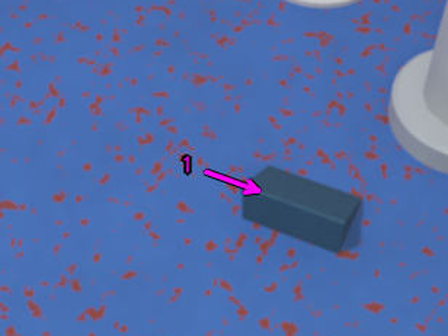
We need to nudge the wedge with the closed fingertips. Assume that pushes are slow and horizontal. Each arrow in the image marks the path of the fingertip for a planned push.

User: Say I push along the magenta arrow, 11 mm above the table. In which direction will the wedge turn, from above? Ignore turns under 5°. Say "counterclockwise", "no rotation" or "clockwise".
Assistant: no rotation
